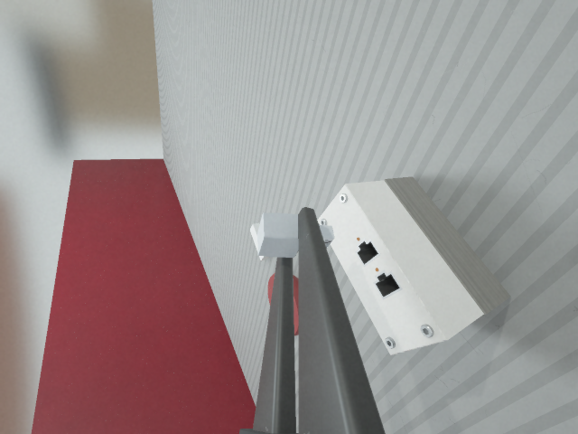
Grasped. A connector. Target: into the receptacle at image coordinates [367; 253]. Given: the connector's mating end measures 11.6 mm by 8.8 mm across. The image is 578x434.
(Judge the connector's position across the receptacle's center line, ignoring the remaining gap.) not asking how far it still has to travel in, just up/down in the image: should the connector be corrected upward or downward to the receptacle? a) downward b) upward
a

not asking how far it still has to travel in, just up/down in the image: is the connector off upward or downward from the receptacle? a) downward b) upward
b

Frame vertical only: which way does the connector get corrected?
Toward the bottom

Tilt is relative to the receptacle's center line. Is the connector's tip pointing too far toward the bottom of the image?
Yes

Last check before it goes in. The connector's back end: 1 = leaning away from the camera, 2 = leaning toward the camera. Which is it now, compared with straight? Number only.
1
